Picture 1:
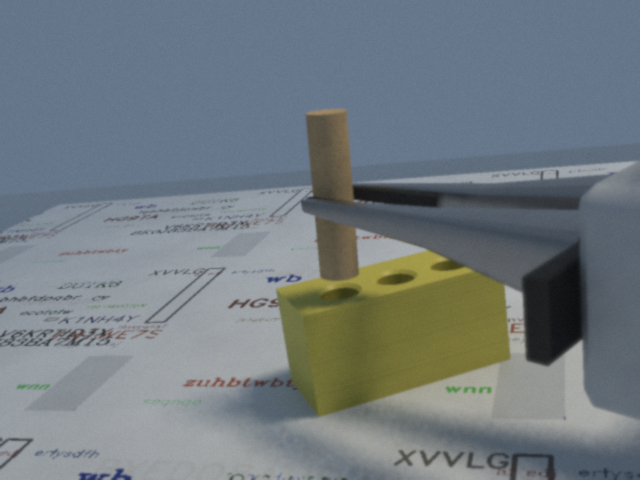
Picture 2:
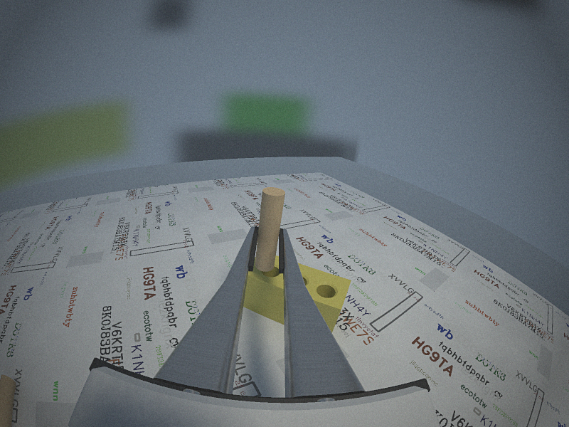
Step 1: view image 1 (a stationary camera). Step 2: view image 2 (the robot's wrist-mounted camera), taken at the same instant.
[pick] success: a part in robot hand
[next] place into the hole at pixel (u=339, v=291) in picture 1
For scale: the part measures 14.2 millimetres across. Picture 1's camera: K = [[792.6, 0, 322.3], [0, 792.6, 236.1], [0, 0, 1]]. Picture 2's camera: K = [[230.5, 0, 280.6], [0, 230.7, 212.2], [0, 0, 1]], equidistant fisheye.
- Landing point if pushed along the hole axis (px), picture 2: (263, 275)
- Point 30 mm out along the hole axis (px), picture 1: (328, 214)
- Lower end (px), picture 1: (339, 274)
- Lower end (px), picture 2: (264, 265)
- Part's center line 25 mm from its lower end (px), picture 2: (268, 237)
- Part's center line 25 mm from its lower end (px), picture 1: (334, 207)
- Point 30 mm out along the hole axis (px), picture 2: (273, 237)
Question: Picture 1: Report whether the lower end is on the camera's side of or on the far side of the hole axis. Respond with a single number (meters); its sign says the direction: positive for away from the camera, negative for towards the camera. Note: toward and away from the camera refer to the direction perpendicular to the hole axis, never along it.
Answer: -0.008
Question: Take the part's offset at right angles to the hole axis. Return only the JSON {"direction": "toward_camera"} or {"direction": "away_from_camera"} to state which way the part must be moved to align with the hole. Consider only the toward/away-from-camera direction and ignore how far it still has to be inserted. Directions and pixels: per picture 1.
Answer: {"direction": "away_from_camera"}
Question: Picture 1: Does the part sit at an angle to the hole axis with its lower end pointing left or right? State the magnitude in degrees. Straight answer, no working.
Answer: 3° left
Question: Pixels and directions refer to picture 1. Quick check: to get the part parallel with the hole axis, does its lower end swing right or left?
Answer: Right
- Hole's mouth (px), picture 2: (270, 269)
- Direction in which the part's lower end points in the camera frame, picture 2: [-0.13, 0.89, 0.44]
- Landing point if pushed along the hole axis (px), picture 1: (343, 298)
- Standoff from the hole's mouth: 0.010 m
